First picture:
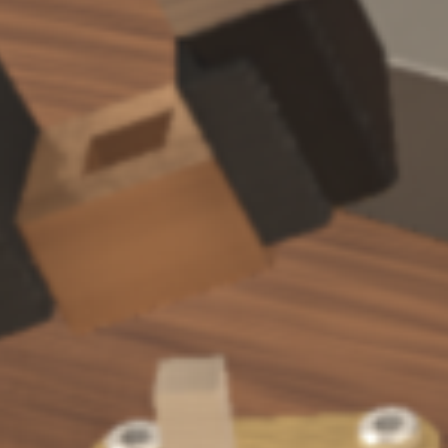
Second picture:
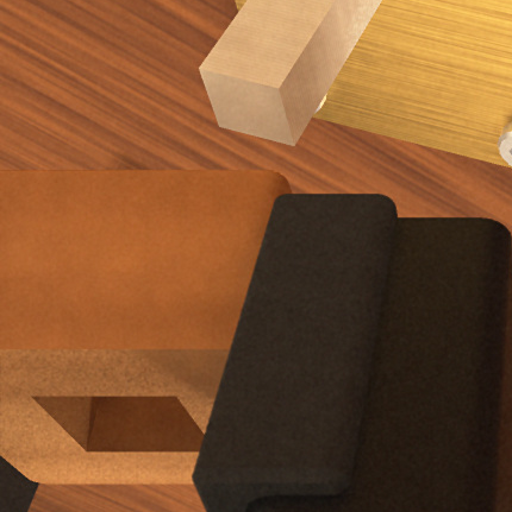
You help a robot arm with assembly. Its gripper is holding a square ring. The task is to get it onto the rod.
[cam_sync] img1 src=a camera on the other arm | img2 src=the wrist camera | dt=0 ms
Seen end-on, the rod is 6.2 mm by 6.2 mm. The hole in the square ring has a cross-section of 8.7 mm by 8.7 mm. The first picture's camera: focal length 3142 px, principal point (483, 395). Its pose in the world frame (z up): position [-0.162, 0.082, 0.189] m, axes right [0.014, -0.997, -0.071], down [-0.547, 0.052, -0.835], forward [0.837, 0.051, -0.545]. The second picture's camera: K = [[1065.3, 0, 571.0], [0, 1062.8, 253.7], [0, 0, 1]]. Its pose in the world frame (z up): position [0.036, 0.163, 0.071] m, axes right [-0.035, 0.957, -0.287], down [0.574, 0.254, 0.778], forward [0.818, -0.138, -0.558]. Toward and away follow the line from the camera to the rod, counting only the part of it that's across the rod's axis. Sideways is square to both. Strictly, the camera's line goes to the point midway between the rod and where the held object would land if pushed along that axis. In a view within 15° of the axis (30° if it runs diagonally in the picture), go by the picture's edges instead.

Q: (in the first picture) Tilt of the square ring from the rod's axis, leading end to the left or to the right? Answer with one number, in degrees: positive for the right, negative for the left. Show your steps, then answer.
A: Leading end at (181, 252)
10 mm back along its center line: (139, 165)
If it were straight, that would be at (168, 161)
The difference has a component of 29.5 px to the left
At about 10.63 px/mm, that's 29.5 / 10.63 = 2.8 mm
Its back end leans asin(2.8 / 10) = 16° that way, so its leading end points to the right
Final answer: +16
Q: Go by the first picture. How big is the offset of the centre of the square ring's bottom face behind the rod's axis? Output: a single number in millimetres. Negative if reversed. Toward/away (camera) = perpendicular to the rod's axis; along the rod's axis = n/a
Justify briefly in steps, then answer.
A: The first picture: leading end at (181, 252), rod at (188, 375)
The second picture: leading end at (169, 257), rod at (247, 108)
Let g be the gap along the axis, d the offset away from the first picture's camera, and s the offset to the right in the first picture
s ≈ 1.0 mm
In the first picture it looks 11.8 mm out along the axis: 0.85 g + 0.53 d = 11.8
In the second picture it looks 1.0 mm across the axis (right is positive): 0.66 d - 0.75 s = 1.0
Solving: g = 12.2 mm, d = 2.7 mm
Final answer: +2.7
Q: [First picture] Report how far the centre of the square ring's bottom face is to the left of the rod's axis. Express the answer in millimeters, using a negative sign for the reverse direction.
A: -1.0
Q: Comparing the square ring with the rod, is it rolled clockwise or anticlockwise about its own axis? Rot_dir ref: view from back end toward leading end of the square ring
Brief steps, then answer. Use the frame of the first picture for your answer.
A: Across its leading end, its midline runs from (82, 286) to (280, 218)
Matched to the rod, that would run from (83, 285) to (280, 220)
So it's rolled about 2° anticlockwise
Final answer: anticlockwise
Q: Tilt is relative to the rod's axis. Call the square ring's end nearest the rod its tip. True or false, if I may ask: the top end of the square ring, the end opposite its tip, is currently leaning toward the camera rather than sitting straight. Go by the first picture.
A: False
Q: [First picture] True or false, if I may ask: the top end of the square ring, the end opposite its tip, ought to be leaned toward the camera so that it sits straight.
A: True
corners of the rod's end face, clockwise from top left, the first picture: (160, 360), (223, 356), (217, 391), (153, 394)
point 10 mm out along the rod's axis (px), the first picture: (175, 287)
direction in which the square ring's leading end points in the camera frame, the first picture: [0.35, 0.81, 0.47]
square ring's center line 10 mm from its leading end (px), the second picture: (137, 388)
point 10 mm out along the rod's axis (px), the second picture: (181, 210)
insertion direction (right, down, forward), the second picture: [0.29, -0.78, 0.56]
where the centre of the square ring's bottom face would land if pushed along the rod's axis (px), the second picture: (249, 132)
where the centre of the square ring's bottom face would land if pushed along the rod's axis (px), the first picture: (196, 359)
